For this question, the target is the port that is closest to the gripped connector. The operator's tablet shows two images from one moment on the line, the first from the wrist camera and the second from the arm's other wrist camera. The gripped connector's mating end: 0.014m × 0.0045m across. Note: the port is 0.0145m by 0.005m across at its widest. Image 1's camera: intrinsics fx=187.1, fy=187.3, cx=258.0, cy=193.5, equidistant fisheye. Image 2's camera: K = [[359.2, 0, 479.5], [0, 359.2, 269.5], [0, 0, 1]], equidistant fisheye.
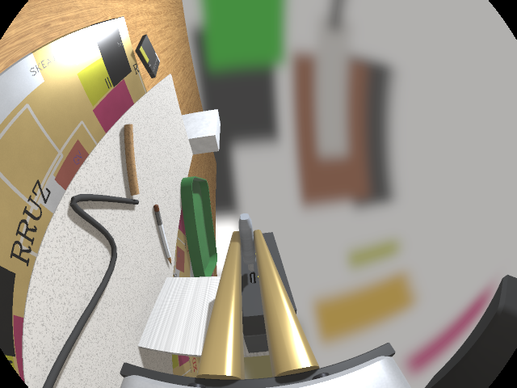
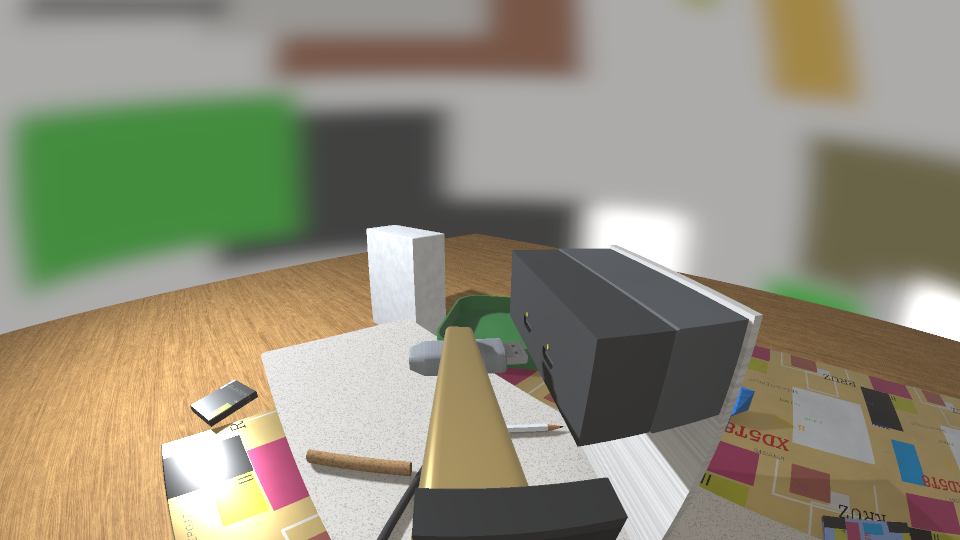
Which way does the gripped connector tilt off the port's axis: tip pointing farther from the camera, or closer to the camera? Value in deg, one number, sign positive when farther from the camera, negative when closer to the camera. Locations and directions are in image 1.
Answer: 0
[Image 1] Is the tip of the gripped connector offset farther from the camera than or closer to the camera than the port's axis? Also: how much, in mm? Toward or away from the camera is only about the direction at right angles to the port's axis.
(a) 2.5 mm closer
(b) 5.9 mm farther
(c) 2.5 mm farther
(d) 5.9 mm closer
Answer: b
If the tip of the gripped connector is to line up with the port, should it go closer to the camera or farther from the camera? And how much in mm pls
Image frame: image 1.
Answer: 5.9 mm closer
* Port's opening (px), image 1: x=252, y=277
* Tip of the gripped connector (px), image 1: x=250, y=266
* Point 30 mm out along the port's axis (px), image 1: x=248, y=249
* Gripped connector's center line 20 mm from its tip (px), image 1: x=248, y=247
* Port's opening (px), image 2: x=547, y=358
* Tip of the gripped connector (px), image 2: x=524, y=353
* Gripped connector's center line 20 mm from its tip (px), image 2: x=476, y=356
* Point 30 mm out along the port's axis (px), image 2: x=474, y=362
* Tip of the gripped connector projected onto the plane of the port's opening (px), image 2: x=543, y=352
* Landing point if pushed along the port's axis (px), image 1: x=251, y=273
